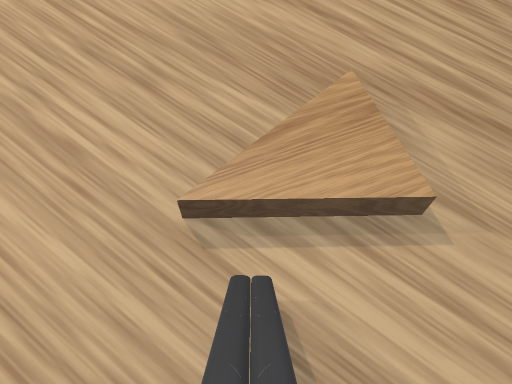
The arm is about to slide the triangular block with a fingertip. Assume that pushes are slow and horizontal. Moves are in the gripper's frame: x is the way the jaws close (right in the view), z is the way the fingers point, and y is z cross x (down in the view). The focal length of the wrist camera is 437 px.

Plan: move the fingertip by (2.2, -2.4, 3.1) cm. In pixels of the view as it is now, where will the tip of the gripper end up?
(314, 182)

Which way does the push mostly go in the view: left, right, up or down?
up

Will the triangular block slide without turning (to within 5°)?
Yes

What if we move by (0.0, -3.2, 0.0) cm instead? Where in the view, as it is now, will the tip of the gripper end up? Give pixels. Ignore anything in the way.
(252, 196)

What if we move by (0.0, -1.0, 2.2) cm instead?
(251, 225)

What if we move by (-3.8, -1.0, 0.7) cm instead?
(134, 247)
